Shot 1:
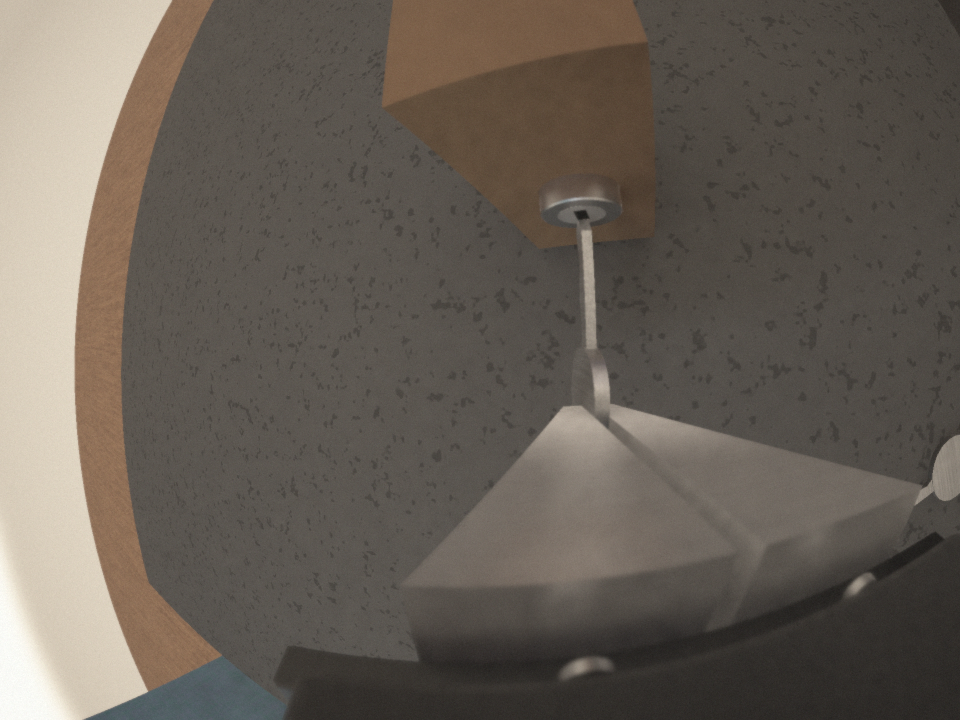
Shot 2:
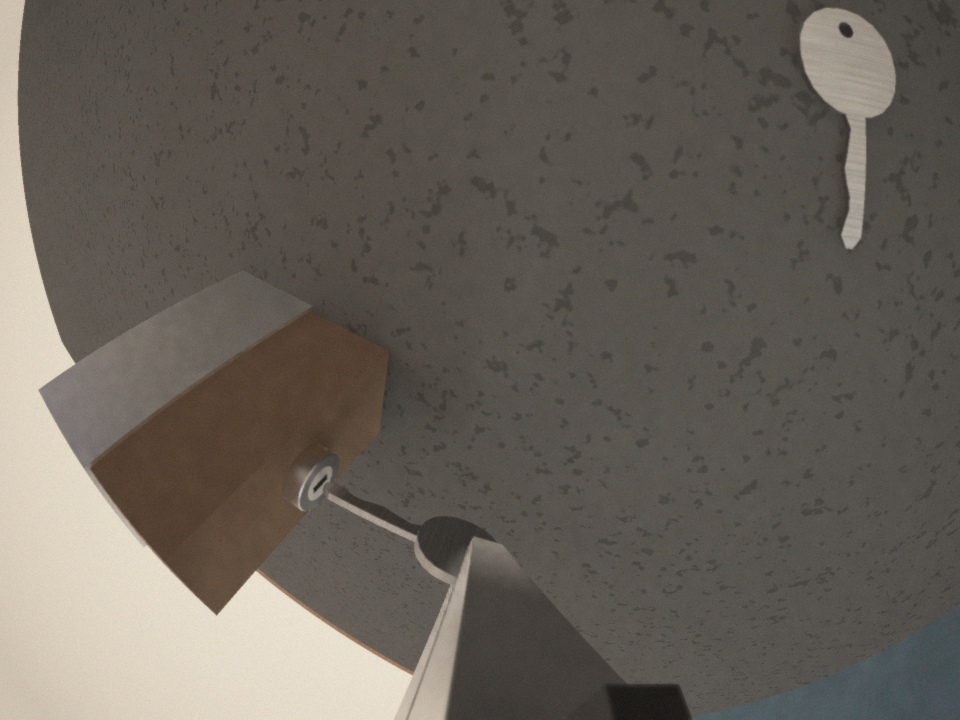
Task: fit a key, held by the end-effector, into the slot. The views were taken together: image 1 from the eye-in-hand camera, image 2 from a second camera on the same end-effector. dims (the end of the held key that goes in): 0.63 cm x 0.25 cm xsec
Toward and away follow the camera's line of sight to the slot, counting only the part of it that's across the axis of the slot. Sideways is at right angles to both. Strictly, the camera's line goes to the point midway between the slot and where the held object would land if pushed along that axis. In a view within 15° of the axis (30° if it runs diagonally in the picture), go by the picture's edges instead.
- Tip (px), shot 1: [582, 221]
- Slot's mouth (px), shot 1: [581, 215]
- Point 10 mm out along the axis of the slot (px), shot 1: [585, 252]
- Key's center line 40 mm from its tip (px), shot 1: [588, 380]
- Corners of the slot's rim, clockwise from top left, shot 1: [572, 211], [585, 209], [590, 218], [577, 220]
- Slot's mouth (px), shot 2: [320, 483]
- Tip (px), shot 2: [324, 486]
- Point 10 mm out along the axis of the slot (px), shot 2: [346, 500]
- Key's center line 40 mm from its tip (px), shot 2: [444, 544]
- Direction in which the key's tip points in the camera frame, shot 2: [-0.92, -0.39, 0.06]
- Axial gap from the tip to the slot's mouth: 1.8 mm
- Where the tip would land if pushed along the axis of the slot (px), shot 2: [320, 483]
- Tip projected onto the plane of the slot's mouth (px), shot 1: [582, 214]
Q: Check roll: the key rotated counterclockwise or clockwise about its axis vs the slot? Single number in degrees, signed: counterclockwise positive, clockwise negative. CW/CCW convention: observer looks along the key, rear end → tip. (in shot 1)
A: -22
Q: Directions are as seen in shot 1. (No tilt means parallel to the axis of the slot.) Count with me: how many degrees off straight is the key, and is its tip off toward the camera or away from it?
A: 7 degrees, toward the camera.
